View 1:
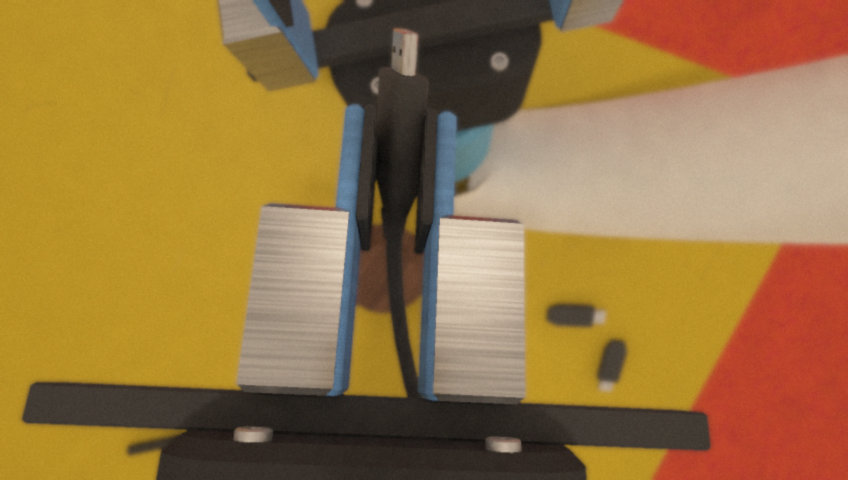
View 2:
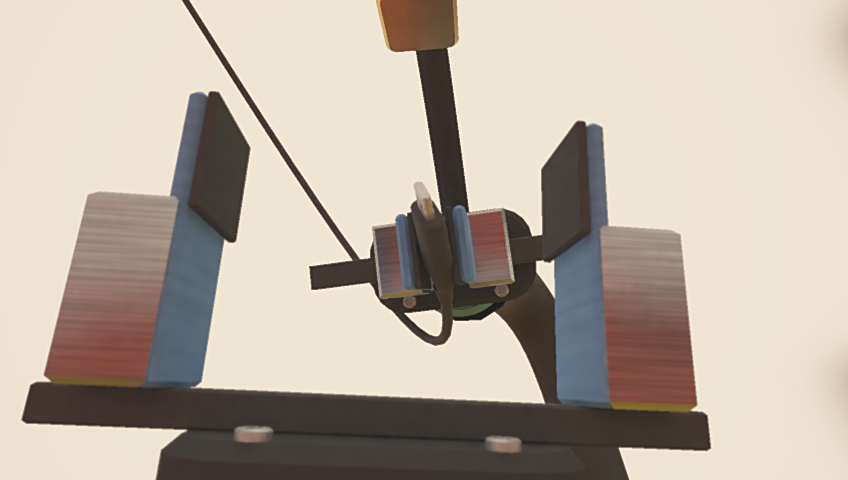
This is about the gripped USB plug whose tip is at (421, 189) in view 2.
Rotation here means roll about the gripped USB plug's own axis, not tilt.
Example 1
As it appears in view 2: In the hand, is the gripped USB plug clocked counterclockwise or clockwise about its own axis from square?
counterclockwise
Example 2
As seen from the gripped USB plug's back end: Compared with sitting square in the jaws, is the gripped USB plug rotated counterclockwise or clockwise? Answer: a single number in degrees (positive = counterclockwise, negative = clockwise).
-18
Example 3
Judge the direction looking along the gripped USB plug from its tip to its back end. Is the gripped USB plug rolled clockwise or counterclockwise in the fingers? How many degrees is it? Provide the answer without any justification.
counterclockwise, 18°
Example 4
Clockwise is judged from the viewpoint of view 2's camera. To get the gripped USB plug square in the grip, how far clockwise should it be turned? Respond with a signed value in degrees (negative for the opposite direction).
18
